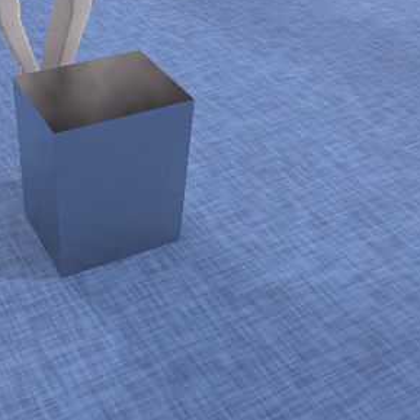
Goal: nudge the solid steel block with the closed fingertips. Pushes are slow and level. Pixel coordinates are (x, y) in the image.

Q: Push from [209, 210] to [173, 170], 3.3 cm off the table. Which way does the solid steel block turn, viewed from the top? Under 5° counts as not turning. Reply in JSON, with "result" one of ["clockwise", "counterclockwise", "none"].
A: {"result": "counterclockwise"}
